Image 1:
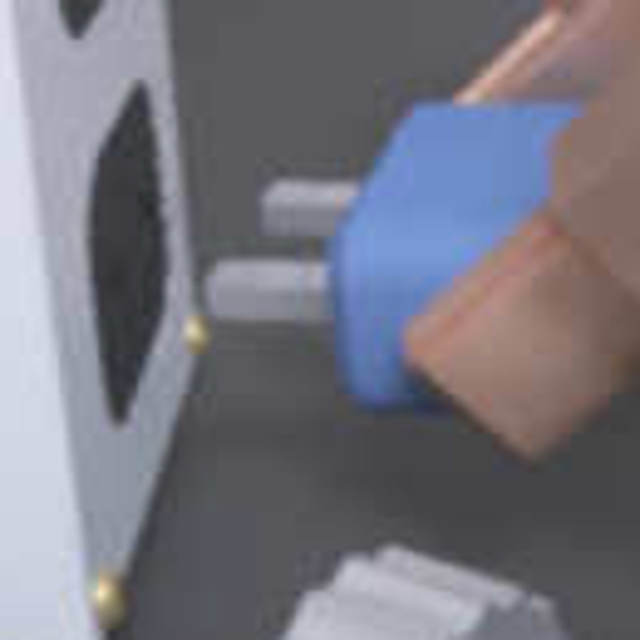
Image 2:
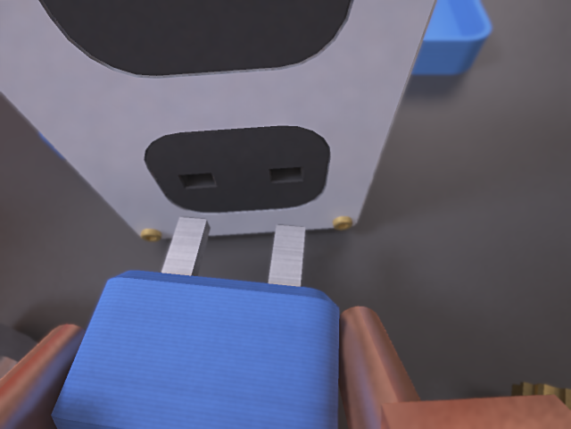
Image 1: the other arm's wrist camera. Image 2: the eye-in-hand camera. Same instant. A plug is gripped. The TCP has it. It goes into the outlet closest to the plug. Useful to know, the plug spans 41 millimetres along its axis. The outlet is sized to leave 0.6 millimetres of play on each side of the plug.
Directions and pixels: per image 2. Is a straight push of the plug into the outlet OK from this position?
Not yet. Swing the plug's tail end 10 deg right, pivoting on its leading end. Then slide it straight in.

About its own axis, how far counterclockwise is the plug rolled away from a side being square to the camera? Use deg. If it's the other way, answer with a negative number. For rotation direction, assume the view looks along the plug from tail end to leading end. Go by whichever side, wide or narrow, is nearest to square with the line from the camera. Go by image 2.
+14

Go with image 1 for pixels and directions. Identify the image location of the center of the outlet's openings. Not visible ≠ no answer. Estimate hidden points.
[132, 249]

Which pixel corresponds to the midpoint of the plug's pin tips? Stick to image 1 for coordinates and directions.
[240, 246]

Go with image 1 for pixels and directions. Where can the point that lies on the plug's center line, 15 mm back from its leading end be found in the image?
[365, 249]

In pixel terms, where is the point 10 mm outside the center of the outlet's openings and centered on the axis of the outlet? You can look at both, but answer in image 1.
[215, 247]

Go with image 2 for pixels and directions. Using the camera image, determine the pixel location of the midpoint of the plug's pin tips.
[242, 224]

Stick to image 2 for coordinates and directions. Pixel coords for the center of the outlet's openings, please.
[242, 178]

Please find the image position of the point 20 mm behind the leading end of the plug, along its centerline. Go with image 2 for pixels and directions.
[224, 314]

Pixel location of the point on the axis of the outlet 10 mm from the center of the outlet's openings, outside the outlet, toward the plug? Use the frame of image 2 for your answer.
[242, 213]

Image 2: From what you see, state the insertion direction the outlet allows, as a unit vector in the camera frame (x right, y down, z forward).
[-0.05, -0.86, 0.52]

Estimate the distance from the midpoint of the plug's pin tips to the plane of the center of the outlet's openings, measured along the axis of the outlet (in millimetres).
12.9

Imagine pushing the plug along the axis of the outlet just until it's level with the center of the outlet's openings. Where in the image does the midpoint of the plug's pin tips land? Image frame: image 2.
[243, 178]

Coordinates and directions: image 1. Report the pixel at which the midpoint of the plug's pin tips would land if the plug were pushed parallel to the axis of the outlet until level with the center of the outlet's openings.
[132, 248]
